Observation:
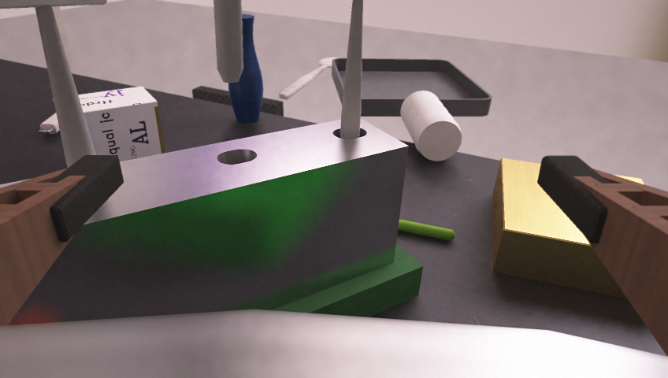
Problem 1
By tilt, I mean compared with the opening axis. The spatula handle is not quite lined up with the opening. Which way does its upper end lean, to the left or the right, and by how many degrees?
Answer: To the right, 2°

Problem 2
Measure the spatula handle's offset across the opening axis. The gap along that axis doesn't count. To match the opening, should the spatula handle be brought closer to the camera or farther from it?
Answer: Farther
